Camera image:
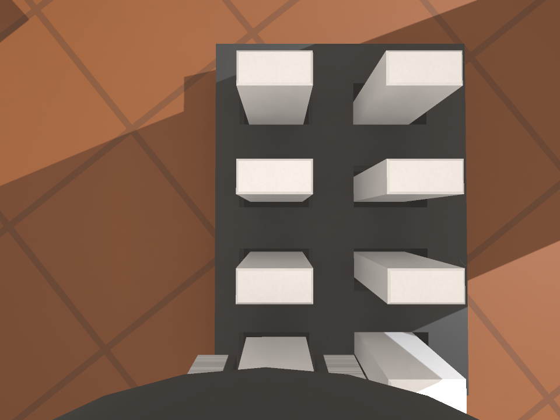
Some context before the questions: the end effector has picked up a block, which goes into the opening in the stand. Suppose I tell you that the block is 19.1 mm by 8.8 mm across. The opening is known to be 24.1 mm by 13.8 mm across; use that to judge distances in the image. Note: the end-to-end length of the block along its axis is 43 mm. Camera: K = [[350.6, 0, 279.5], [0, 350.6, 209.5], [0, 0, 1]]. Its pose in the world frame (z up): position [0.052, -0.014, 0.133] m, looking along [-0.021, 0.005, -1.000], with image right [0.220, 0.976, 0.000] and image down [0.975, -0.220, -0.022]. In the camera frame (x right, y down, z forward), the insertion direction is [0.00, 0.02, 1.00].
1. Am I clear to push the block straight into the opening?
Yes. It's lined up and straight, so guide it straight in.
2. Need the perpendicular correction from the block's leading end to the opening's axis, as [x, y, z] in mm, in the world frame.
[1.2, -0.4, 0.0]
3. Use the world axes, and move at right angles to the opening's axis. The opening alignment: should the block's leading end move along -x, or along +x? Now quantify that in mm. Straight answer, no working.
1.2 mm +x
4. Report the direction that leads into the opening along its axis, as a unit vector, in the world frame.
[0.00, 0.00, -1.00]
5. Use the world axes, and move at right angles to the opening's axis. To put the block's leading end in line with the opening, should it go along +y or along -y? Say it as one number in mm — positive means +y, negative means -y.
-0.4
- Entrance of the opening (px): (275, 353)
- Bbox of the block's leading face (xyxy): [248, 338, 303, 362]
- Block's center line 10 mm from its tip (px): (276, 362)
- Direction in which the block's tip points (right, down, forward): [-0.01, 0.02, 1.00]
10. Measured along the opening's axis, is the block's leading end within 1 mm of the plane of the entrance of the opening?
Yes
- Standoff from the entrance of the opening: 0.2 mm
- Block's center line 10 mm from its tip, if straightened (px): (275, 362)
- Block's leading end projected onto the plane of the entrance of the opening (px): (276, 349)
